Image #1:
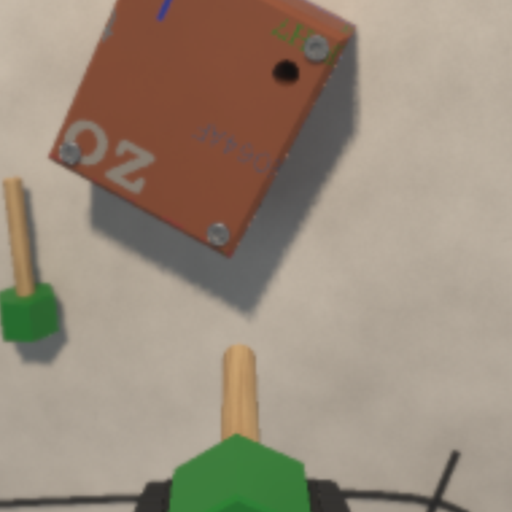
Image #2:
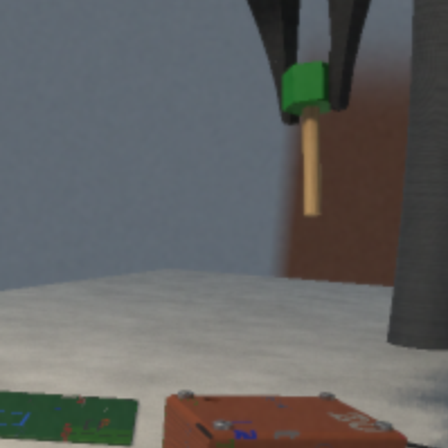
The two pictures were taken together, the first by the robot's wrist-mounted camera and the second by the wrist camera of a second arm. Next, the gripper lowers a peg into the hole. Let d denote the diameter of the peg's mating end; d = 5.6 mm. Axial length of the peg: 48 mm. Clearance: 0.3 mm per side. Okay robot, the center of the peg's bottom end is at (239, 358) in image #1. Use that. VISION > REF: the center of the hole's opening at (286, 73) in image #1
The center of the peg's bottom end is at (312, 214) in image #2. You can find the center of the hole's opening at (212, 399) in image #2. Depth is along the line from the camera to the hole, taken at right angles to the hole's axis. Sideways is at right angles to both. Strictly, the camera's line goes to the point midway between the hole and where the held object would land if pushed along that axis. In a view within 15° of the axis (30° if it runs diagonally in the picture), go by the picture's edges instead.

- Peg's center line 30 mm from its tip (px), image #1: (240, 469)
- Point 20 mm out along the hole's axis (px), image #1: (273, 85)
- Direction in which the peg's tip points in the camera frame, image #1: [0.02, -0.27, 0.96]
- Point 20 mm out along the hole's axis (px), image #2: (217, 339)
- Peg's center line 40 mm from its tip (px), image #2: (311, 94)
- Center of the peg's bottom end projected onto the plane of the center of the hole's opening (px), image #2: (293, 389)
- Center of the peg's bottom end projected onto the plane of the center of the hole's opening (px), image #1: (285, 242)
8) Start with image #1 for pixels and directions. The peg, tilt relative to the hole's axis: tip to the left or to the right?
Left
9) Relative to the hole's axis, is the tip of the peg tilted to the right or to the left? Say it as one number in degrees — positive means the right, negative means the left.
-11
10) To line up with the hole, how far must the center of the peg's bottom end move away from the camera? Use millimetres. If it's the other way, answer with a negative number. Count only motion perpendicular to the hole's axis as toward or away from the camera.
-35.9
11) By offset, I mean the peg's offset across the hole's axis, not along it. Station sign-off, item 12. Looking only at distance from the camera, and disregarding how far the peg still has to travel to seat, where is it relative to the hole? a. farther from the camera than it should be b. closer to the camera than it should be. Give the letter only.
a
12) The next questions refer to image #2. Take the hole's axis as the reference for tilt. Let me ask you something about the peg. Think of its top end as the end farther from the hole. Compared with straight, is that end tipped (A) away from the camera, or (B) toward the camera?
A
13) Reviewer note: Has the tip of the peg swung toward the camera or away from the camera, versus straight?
The tip has swung 9° toward the camera.
